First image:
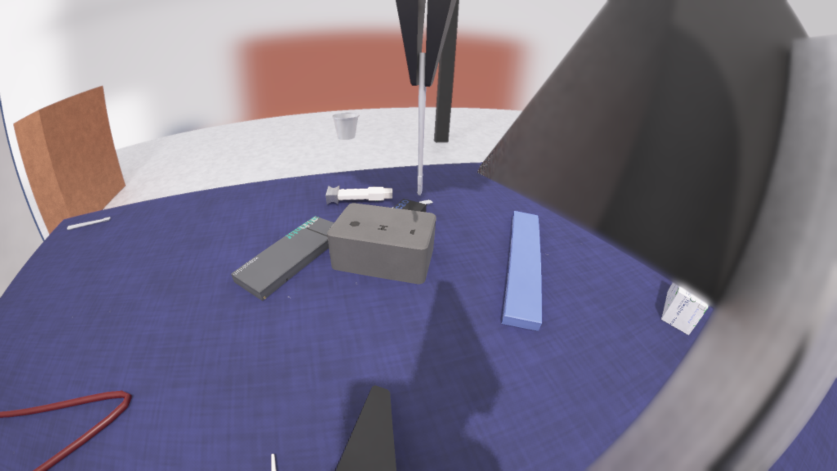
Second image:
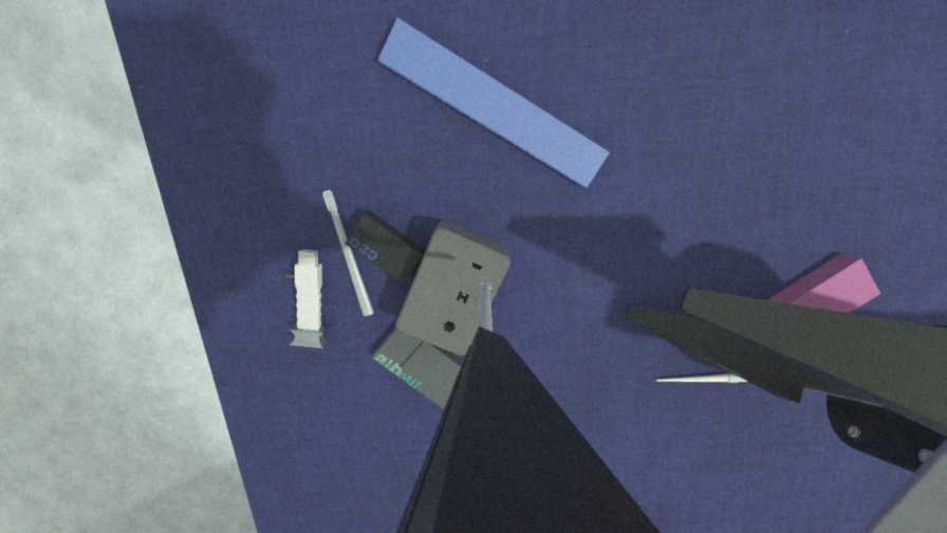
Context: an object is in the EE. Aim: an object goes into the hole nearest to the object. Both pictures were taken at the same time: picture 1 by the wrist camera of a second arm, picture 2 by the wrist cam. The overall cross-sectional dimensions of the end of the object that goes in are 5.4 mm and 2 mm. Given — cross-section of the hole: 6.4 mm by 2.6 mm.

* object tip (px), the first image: [419, 194]
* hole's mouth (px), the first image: [412, 231]
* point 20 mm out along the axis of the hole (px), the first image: [413, 202]
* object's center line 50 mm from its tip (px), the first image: [422, 104]
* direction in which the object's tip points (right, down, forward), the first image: [-0.02, 0.85, 0.52]
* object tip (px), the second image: [485, 278]
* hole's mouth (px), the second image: [476, 266]
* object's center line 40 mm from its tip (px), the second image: [484, 315]
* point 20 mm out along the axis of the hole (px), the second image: [476, 278]
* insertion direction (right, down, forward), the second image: [0.01, -0.27, 0.96]
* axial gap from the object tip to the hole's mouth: 27 mm
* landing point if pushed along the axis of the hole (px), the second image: [484, 262]
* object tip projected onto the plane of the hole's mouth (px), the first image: [417, 235]
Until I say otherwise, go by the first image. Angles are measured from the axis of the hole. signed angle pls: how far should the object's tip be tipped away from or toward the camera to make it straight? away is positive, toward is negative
+2°
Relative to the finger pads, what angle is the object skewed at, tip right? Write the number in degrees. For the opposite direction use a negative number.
2
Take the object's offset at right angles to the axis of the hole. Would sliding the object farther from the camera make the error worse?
No
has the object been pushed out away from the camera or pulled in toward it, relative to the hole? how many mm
pulled in toward the camera, 3 mm
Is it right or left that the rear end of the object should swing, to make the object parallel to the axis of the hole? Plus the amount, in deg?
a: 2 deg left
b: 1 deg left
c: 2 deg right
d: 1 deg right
c
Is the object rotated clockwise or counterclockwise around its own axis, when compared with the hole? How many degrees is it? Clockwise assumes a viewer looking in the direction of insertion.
0 deg
